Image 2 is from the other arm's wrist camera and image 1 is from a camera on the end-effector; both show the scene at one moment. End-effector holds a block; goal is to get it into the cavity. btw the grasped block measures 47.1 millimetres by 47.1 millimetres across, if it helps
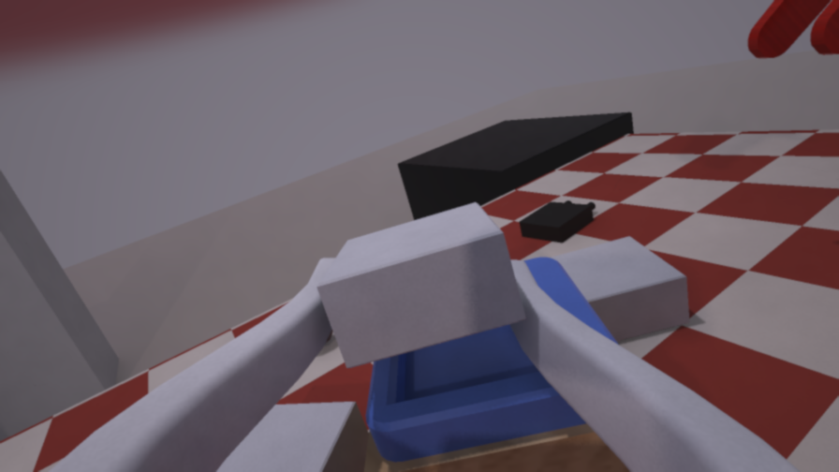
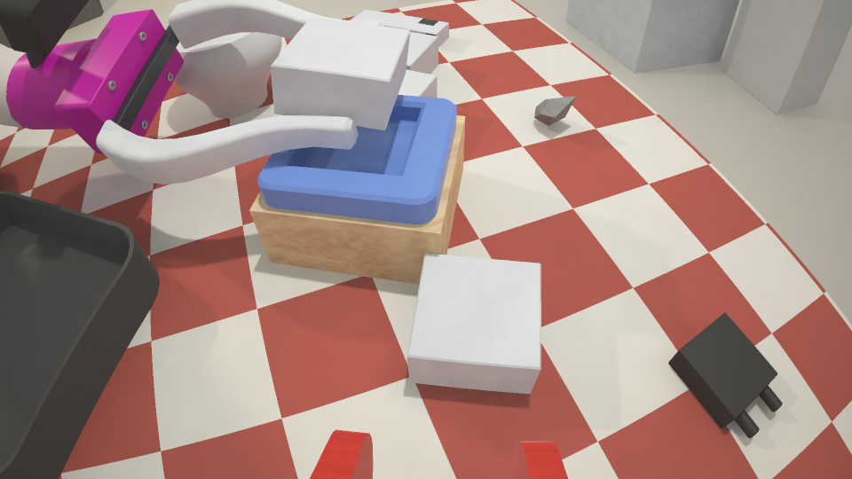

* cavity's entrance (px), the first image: [468, 330]
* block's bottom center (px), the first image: [432, 310]
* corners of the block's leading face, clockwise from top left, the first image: [369, 302], [493, 267], [523, 320], [350, 368]
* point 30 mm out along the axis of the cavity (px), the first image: [446, 249]
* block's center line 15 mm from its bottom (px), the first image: [418, 264]
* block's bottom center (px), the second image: [343, 92]
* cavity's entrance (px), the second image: [356, 131]
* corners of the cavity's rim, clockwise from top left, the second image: [323, 98], [421, 104], [398, 172], [286, 162]
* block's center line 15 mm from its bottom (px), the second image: [344, 63]
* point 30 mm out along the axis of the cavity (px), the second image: [348, 72]
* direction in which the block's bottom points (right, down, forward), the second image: [-0.12, 0.64, 0.76]
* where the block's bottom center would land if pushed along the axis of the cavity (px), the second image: [347, 118]
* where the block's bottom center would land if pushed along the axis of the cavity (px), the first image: [444, 349]

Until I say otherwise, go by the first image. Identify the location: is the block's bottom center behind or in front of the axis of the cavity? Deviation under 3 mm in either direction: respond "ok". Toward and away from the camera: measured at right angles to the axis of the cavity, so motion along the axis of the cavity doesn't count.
in front

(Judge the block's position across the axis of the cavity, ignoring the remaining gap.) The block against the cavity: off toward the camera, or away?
toward the camera

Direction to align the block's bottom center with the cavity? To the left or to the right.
right

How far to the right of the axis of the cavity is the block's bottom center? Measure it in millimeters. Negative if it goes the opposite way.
-9.1

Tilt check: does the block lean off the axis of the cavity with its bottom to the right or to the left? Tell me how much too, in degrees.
0.7 degrees right

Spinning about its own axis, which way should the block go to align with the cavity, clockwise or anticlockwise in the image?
It should go clockwise.

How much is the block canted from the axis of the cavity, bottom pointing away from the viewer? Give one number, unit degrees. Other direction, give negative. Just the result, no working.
-8.1

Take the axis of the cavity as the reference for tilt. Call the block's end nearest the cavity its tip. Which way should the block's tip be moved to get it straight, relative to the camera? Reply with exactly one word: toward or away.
away
